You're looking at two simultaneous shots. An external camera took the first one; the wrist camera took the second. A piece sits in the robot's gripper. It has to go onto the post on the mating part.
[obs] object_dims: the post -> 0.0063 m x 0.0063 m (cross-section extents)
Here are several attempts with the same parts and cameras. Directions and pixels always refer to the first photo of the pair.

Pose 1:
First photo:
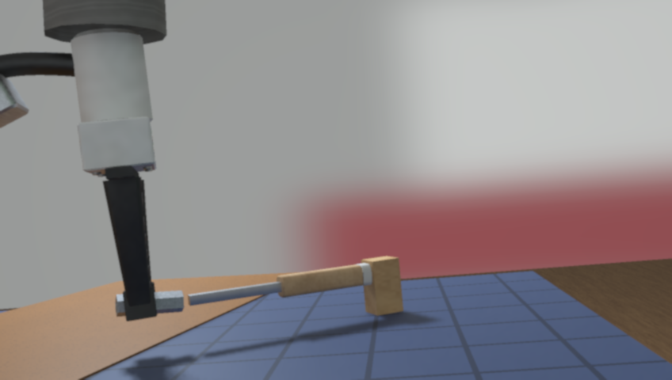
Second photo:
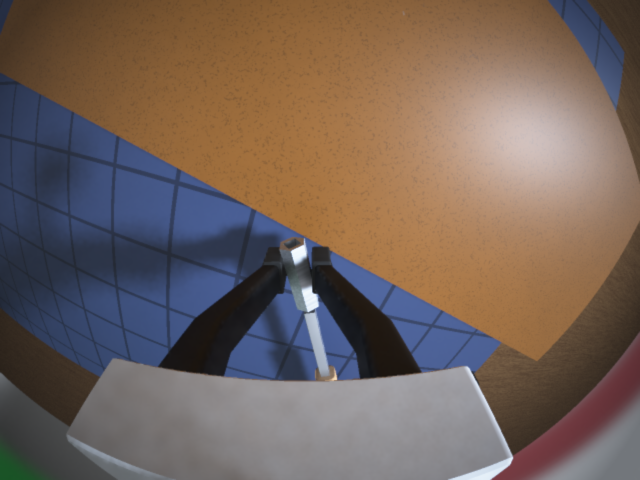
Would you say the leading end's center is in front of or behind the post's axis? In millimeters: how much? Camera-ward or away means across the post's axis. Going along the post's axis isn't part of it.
in front, 0.1 mm
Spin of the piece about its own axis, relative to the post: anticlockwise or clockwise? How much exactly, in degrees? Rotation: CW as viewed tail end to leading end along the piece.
anticlockwise, 30 deg
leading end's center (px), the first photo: (182, 301)
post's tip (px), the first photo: (188, 300)
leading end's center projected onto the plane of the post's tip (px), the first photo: (188, 300)
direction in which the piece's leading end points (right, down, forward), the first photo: [0.91, 0.00, 0.41]
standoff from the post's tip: 4.2 mm

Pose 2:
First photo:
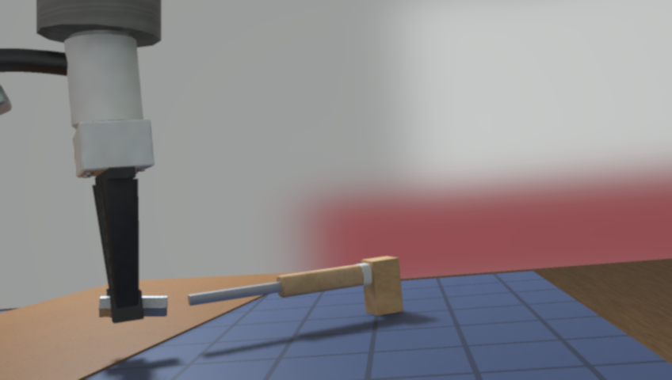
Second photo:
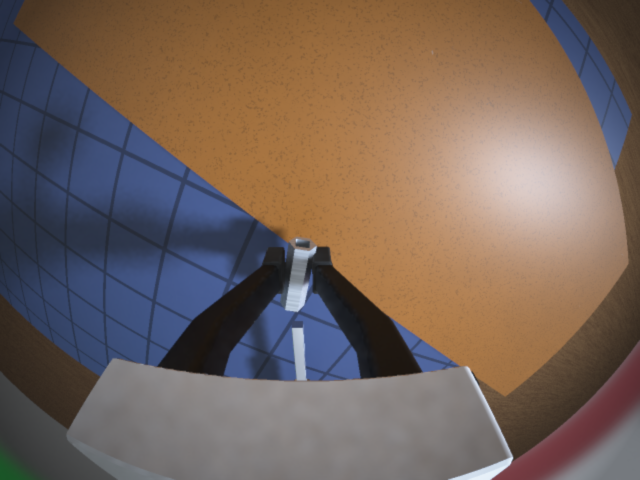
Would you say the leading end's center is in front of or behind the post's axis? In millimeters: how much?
in front, 2.1 mm
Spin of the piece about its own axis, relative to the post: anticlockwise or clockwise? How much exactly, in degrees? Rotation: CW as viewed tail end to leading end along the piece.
0 deg
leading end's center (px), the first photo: (167, 306)
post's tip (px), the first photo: (188, 300)
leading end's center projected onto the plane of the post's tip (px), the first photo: (189, 302)
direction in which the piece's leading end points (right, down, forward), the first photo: [0.98, 0.03, 0.21]
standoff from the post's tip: 13.9 mm

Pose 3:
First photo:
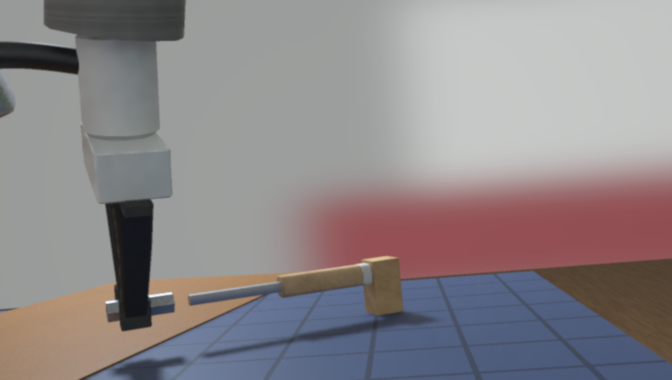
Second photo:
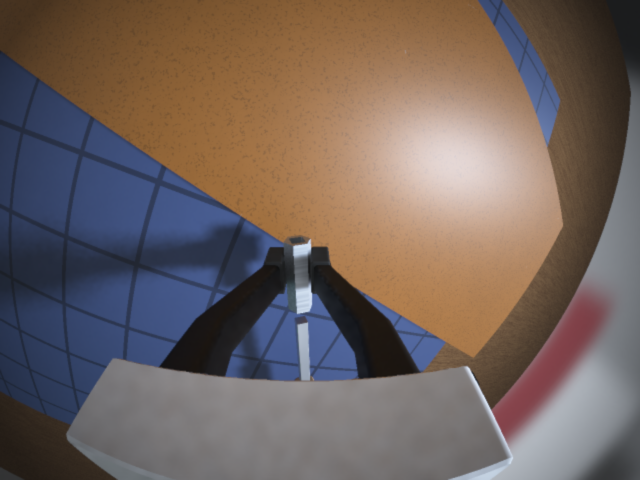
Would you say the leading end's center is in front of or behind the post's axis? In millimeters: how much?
in front, 0.1 mm
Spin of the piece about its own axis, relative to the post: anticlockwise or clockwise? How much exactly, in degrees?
0 deg
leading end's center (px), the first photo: (173, 302)
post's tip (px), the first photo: (188, 300)
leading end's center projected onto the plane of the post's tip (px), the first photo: (188, 300)
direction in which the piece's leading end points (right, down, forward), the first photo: [0.91, -0.08, 0.40]
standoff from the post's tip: 9.8 mm

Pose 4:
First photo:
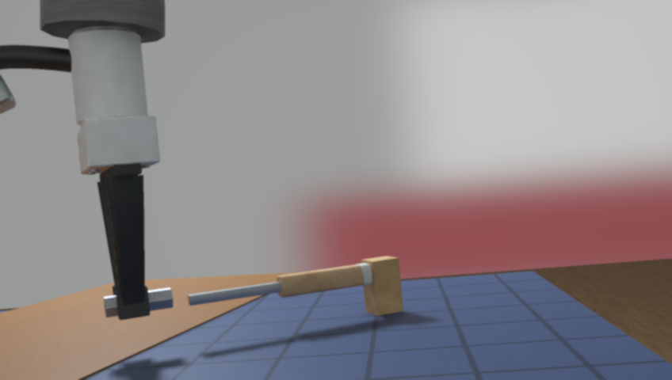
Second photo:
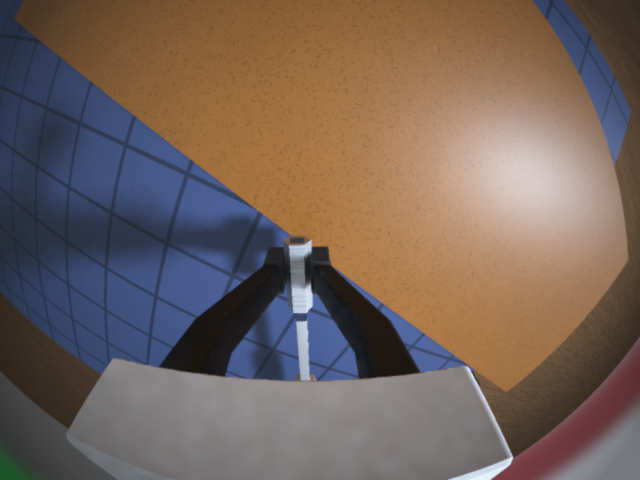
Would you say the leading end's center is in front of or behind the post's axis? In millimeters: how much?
in front, 0.6 mm
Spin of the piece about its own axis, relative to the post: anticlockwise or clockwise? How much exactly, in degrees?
0 deg
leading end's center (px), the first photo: (171, 297)
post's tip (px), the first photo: (188, 300)
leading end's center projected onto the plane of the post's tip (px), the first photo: (188, 295)
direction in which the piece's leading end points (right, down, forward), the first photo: [0.91, -0.08, 0.39]
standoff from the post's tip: 10.5 mm

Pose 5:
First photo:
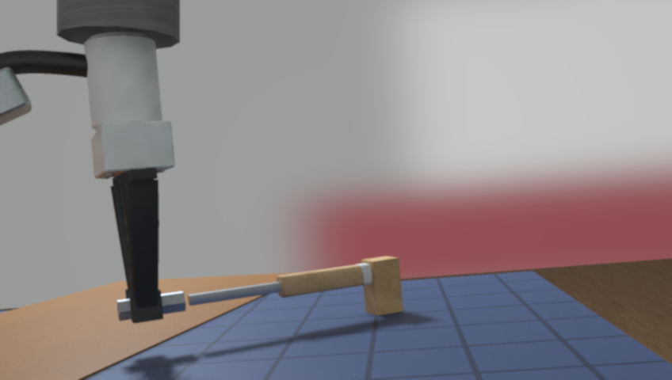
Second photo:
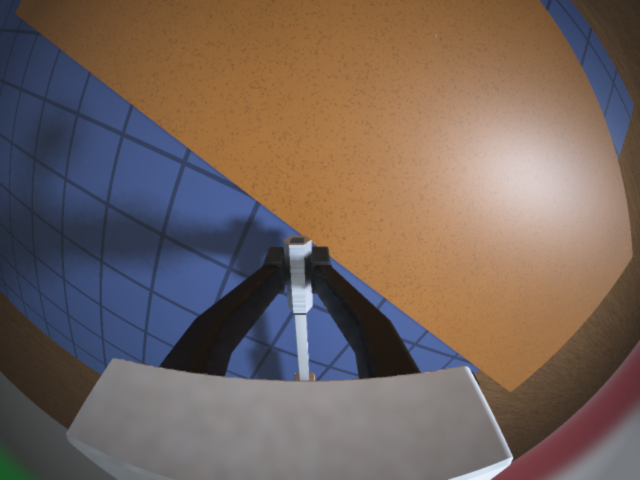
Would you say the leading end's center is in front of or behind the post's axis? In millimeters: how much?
0.0 mm
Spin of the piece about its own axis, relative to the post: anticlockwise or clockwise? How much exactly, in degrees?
0 deg
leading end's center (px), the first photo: (183, 301)
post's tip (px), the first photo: (188, 300)
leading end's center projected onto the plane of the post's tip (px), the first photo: (188, 300)
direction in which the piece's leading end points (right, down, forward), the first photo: [0.92, -0.08, 0.39]
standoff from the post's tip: 3.2 mm
